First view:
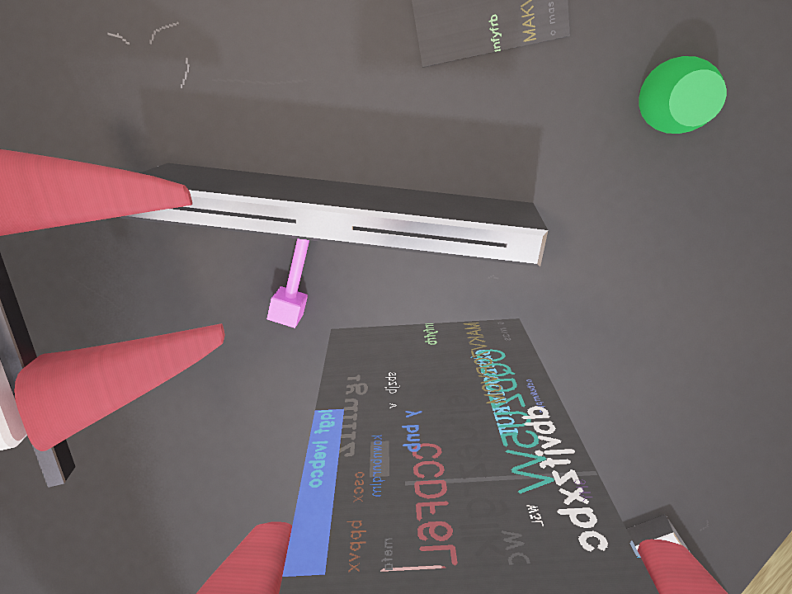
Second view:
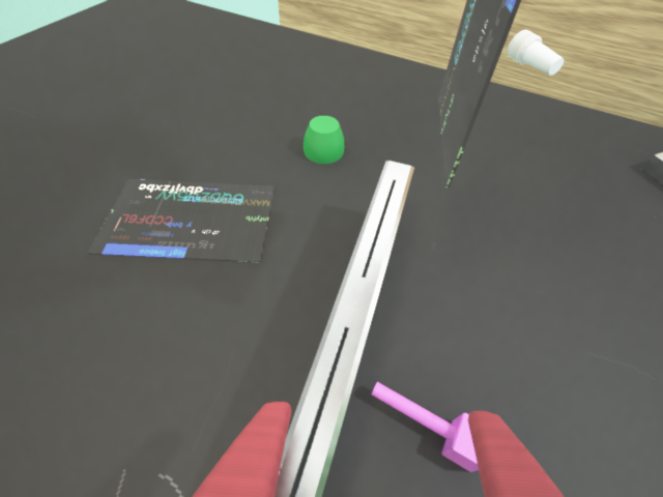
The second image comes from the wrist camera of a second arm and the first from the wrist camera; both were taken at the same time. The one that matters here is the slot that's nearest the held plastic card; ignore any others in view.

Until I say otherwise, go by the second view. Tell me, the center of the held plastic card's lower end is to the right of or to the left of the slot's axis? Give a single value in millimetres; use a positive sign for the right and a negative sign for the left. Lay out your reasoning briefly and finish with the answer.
Tip at [442, 136], slot at [380, 222]
Gap along the axis ≈ 42.8 mm
Pushed straight in, it lands at [412, 226]
Its miss has a component of 31.5 px to the right
Scale that way ≈ 2.51 px/mm
Offset = 31.5 / 2.51 = 12.5 mm
Answer: +12.5
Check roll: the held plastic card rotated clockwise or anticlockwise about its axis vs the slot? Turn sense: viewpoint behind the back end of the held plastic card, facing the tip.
Anticlockwise
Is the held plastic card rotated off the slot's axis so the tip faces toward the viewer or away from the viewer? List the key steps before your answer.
Tip at [442, 136]
30 mm back along its center line: [478, 24]
If it were straight, that would be at [478, 29]
The difference has a component of 6.2 px away from the viewer
At about 1.67 px/mm, that's 6.2 / 1.67 = 3.7 mm
Its back end leans asin(3.7 / 30) = 7° that way, so its tip points toward the viewer
Answer: Toward
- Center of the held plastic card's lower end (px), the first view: [425, 324]
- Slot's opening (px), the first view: [428, 237]
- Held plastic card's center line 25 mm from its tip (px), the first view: [432, 372]
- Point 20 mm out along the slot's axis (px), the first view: [425, 256]
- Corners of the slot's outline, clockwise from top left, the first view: [355, 226], [504, 243], [503, 247], [355, 230]
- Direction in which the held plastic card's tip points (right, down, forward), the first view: [-0.02, -0.42, 0.91]
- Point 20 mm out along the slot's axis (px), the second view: [388, 186]
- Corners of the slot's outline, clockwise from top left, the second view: [392, 180], [395, 181], [365, 275], [362, 274]
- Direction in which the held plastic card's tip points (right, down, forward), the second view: [-0.08, 0.69, 0.72]
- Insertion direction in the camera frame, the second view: [-0.04, 0.60, 0.80]
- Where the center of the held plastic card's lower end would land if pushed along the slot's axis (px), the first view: [431, 270]
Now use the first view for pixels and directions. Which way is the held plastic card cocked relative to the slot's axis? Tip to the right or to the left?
Left
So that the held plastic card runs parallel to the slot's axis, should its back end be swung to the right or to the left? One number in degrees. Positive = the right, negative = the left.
-7
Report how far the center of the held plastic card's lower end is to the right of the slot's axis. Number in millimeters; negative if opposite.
+2.6
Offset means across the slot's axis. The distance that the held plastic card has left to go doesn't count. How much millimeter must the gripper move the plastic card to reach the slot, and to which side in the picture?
2.6 mm to the left
